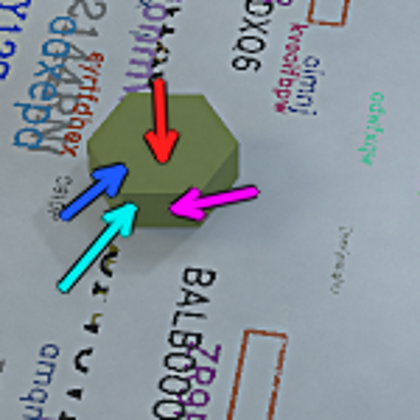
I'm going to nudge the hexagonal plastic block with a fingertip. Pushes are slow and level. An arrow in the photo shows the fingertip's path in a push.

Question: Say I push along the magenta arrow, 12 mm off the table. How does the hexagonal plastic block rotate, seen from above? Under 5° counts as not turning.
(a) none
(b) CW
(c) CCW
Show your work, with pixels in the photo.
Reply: The push goes from (253, 191) to (175, 208).
In the photo, it goes mostly left.
The center of mass is at (163, 159).
The push's line passes below the center of mass.
Pushing left, below the center of mass, turns it clockwise.
Answer: b
